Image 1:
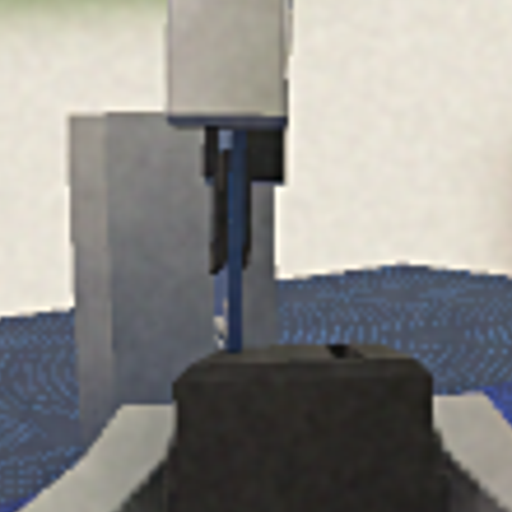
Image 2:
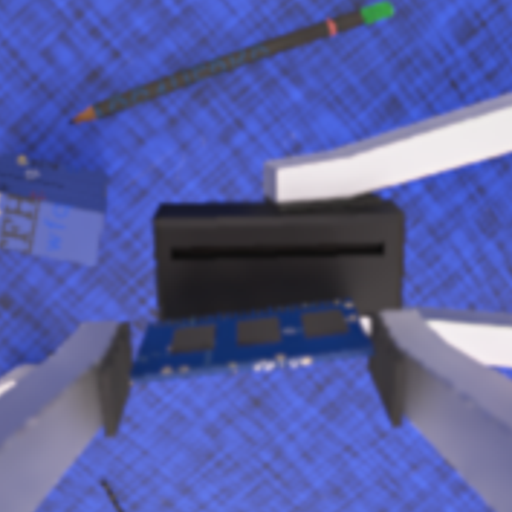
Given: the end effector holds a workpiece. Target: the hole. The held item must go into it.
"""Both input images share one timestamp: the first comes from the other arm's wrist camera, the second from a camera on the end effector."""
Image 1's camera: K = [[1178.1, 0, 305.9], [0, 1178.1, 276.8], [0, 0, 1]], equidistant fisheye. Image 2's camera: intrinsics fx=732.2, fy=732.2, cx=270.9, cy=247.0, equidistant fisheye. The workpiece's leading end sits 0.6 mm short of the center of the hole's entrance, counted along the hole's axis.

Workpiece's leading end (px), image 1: (225, 347)
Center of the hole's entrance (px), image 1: (341, 350)
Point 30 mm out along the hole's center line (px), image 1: (334, 110)
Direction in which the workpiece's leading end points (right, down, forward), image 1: [-0.02, 1.00, -0.03]
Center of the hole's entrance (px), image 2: (278, 251)
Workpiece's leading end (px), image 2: (249, 313)
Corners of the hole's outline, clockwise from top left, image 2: (170, 247), (385, 242), (384, 255), (171, 260)
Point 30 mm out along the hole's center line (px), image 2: (287, 295)
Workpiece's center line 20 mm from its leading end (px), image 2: (250, 343)
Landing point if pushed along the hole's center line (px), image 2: (249, 312)
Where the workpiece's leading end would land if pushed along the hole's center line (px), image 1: (225, 351)
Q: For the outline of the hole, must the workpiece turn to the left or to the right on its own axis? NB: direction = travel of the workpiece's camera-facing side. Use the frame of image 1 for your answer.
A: Left
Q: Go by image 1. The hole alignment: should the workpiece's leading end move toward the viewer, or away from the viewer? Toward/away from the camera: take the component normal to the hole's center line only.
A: Toward
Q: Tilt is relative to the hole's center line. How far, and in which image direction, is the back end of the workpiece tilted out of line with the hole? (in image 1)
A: 3° to the right
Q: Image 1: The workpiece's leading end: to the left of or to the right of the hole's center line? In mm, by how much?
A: 14.8 mm left
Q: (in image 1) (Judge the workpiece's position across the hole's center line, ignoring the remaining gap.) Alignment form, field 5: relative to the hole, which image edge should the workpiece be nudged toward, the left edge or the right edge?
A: Right edge
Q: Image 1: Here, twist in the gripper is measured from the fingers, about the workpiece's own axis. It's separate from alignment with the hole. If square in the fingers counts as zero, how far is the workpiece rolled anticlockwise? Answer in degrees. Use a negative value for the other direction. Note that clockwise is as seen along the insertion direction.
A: 5
